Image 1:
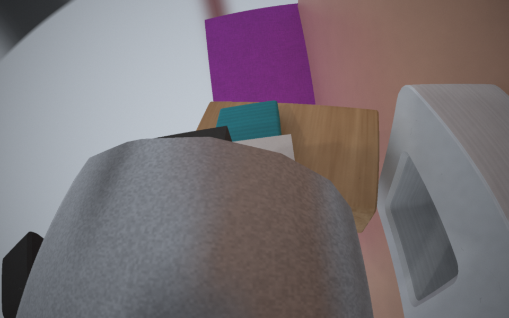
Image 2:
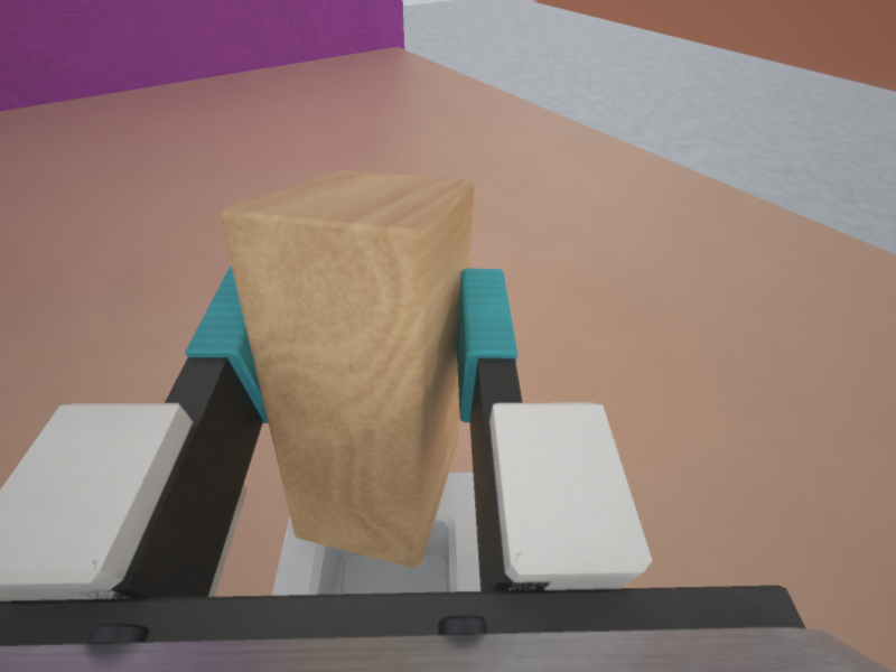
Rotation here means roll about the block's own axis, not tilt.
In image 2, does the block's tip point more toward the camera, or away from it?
Away

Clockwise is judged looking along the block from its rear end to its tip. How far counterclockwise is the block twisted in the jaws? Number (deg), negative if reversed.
-14.9

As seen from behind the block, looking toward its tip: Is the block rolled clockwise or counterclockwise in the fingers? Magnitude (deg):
Clockwise, 14.9 degrees

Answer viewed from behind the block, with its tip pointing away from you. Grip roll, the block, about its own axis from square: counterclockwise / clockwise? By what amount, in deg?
Clockwise, 14.9 degrees

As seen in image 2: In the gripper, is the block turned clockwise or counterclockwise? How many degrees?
Clockwise, 14.9 degrees
